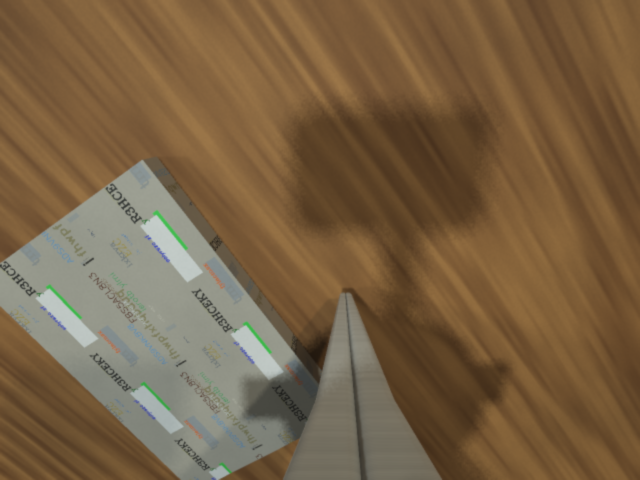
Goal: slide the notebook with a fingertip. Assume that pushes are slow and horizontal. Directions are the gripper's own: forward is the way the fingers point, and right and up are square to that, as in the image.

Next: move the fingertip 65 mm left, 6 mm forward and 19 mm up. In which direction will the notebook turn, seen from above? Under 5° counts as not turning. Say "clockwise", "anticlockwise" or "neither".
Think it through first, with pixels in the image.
The push goes from (345, 297) to (181, 254).
In the image, it goes mostly left.
The center of mass is at (177, 345).
The push's line passes above the center of mass.
Pushing left, above the center of mass, turns it counterclockwise.
Answer: anticlockwise

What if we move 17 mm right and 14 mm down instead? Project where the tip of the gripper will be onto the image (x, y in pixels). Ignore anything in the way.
(382, 320)
